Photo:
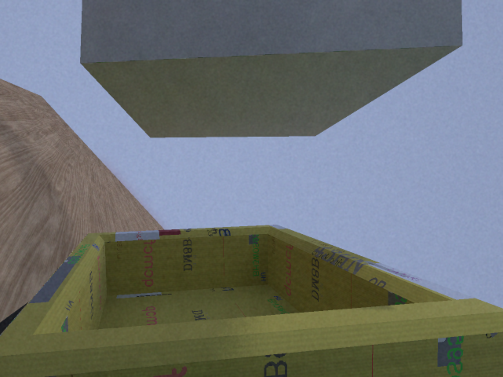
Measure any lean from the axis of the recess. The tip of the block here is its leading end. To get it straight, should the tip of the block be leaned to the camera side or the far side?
Lean it 6° to the far side.
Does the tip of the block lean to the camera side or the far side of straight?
It leans to the camera side, by 6°.
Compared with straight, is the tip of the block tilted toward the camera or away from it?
The tip is tilted 6° toward the camera.
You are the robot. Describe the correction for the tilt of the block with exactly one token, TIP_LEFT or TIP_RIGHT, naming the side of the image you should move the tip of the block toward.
TIP_RIGHT
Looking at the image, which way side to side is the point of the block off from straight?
Left
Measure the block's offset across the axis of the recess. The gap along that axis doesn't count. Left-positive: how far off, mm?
-7.1 mm
